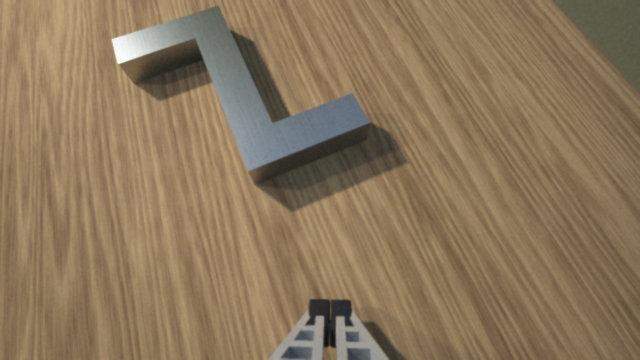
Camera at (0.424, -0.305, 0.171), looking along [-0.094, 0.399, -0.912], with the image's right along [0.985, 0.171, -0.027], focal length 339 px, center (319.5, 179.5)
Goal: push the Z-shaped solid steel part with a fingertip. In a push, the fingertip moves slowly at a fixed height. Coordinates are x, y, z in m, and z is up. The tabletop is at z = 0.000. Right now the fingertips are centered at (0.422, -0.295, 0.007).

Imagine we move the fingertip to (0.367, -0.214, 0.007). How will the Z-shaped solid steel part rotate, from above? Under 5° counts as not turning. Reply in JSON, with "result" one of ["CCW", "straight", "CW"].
{"result": "straight"}

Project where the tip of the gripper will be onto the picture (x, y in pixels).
(256, 138)

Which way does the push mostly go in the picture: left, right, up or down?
up

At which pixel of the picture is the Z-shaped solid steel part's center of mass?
(235, 88)

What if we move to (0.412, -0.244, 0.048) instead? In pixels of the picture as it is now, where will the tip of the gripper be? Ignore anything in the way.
(324, 164)
